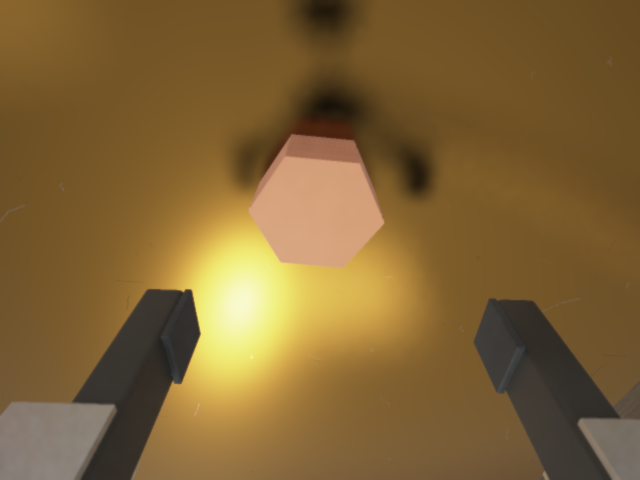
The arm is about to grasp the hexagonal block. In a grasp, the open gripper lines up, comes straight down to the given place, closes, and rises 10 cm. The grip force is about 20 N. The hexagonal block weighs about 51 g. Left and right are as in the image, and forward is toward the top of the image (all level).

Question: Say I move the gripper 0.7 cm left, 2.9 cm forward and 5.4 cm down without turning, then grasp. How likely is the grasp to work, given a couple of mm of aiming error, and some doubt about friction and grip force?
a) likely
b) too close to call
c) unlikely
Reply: a

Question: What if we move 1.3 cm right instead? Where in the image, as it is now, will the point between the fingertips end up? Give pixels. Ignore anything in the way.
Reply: (376, 316)

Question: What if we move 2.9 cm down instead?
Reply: (336, 267)
